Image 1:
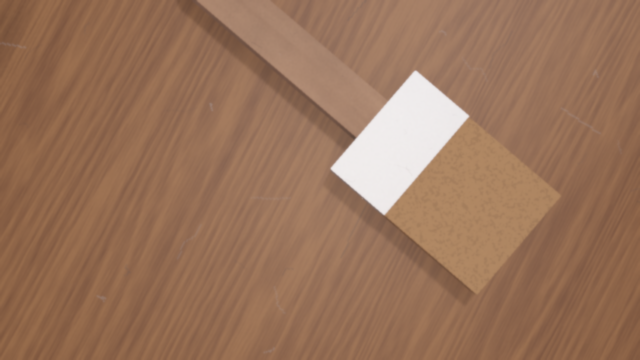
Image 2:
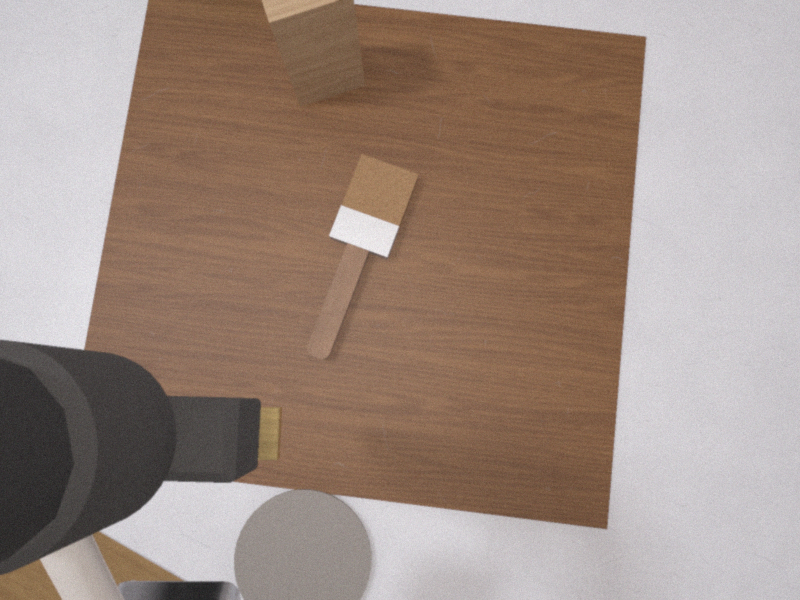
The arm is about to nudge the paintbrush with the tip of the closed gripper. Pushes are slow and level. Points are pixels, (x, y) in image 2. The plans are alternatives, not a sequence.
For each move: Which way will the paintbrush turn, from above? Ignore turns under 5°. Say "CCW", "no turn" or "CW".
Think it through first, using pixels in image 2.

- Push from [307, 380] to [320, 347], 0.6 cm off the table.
Center of mass: [361, 241]
The line of the push goes through the center of mass.
That leaves almost no lever to turn it.
Answer: no turn

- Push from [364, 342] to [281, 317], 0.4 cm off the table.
Center of mass: [361, 241]
Looking along the push, its line passes 7.5 cm left of the center of mass.
Pushing on the left turns it clockwise.
Answer: CW

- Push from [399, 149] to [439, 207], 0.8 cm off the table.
Center of mass: [361, 241]
Looking along the push, its line passes 6.7 cm left of the center of mass.
Pushing on the left turns it clockwise.
Answer: CW

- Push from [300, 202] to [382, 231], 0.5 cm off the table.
Center of mass: [361, 241]
Looking along the push, its line passes 1.4 cm left of the center of mass.
Pushing on the left turns it clockwise.
Answer: CW

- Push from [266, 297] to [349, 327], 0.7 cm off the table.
Center of mass: [361, 241]
Looking along the push, its line passes 6.7 cm right of the center of mass.
Pushing on the right turns it counterclockwise.
Answer: CCW
